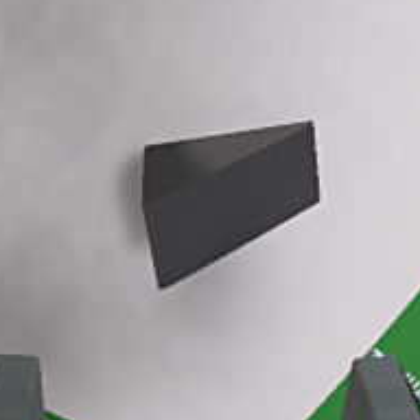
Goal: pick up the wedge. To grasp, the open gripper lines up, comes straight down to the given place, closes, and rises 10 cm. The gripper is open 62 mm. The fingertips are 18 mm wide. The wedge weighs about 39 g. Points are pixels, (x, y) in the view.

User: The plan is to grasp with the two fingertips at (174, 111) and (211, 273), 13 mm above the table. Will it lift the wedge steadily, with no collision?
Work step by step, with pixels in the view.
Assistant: Way in: clear.
The fingers overlap it by 29 mm from their tips.
Width at the pads: 30 mm
Once gripped, the pads press on it head-on.
Weight: about 39 g
Center of mass: (212, 195), 7 mm horizontally from the middle of where it's gripped
The pads can hold that.
Answer: Yes.
